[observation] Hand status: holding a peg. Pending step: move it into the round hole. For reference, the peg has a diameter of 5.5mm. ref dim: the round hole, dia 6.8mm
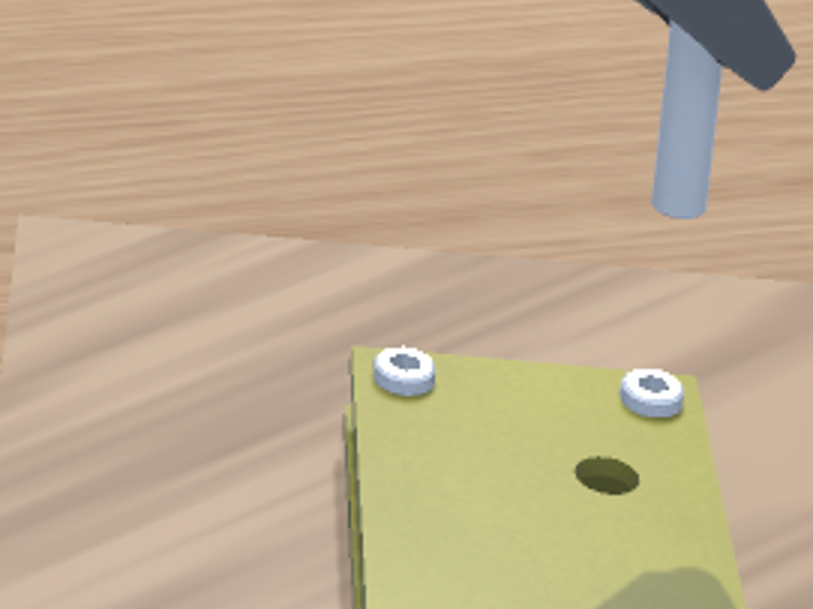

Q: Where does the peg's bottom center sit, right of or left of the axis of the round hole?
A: Right

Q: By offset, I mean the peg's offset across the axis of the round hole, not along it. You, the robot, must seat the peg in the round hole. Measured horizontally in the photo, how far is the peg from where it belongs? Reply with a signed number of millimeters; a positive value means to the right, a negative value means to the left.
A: +3.3 mm

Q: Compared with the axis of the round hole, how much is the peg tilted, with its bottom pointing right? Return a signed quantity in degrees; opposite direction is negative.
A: 2

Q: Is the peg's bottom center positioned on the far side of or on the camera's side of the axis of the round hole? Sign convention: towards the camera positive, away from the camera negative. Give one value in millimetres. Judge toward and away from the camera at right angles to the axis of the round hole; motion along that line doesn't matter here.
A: 1.0

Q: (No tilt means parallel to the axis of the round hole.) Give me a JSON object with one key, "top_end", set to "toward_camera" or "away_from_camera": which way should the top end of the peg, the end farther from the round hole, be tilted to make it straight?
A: {"top_end": "toward_camera"}

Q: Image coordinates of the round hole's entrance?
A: (607, 475)

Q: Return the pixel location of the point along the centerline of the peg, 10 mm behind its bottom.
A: (688, 118)

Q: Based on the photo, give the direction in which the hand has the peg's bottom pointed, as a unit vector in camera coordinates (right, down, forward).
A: [-0.03, 0.96, 0.29]

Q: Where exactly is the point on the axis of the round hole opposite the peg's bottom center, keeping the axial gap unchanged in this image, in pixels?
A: (646, 197)

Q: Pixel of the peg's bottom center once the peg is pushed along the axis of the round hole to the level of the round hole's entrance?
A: (638, 487)
